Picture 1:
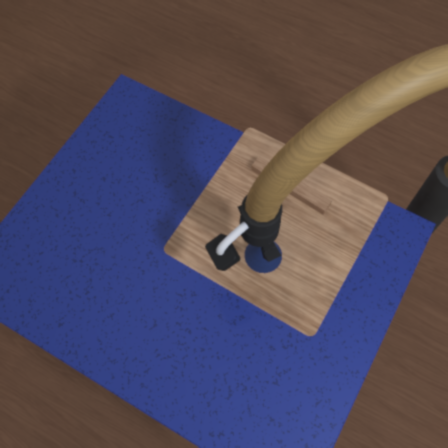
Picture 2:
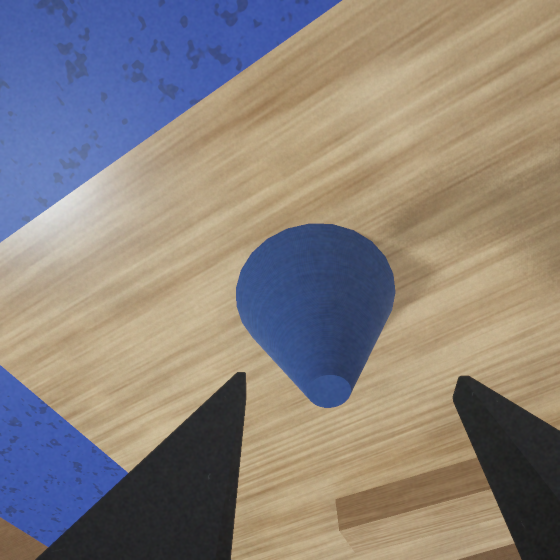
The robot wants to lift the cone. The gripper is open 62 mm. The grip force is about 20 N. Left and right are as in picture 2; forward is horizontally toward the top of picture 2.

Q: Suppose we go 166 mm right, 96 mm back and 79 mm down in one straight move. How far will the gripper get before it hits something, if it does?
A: About 36 mm
